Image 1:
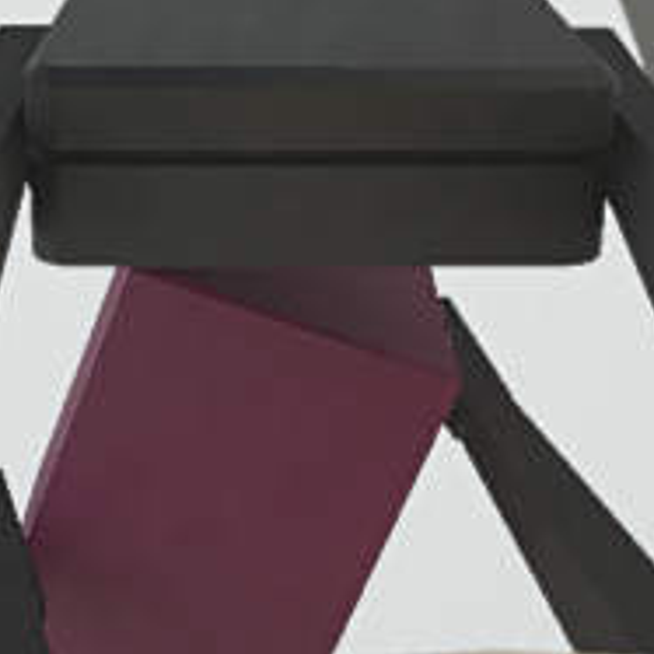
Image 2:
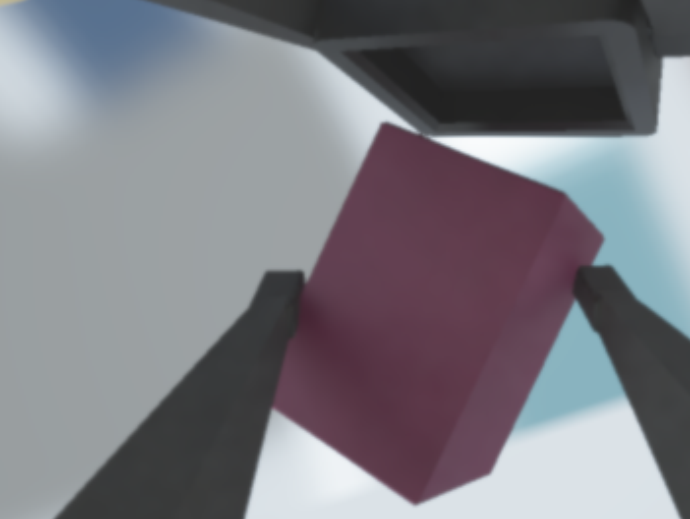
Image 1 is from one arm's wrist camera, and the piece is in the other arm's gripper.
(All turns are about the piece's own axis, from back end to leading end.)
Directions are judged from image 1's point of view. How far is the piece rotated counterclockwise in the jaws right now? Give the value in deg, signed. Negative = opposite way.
-29
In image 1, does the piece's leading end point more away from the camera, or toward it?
Toward
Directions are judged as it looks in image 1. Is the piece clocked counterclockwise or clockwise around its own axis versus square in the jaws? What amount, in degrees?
29° clockwise
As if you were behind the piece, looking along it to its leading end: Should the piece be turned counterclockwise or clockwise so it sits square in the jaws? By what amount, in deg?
29° clockwise
